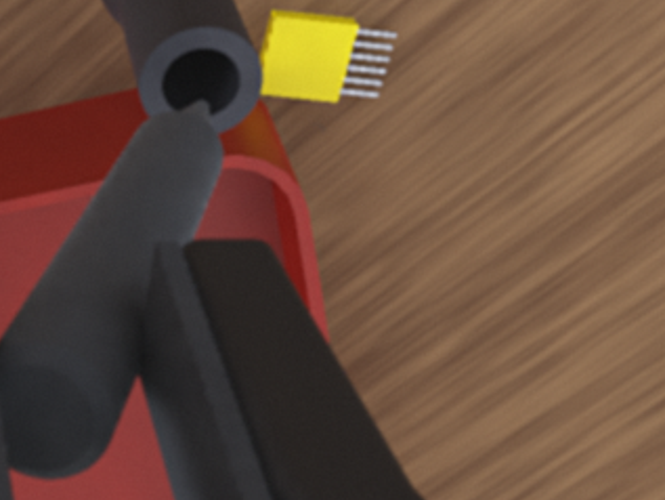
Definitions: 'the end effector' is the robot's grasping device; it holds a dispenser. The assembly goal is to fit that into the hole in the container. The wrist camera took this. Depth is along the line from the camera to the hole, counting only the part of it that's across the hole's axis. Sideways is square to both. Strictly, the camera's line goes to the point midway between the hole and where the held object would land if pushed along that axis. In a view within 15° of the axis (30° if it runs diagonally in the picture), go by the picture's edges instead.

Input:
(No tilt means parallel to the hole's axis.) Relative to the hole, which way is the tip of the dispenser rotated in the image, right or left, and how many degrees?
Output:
Right, 10 degrees
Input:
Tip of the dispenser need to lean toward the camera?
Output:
Yes
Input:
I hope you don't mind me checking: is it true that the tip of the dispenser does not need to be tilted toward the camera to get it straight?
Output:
No
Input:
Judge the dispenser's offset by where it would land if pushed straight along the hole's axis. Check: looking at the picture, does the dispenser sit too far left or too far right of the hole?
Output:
Too far left
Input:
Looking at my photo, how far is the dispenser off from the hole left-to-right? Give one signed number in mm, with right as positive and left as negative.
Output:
-1 mm
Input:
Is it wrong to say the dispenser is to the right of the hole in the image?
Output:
Yes
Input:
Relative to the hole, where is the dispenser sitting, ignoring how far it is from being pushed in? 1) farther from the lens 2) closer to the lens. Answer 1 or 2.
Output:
1
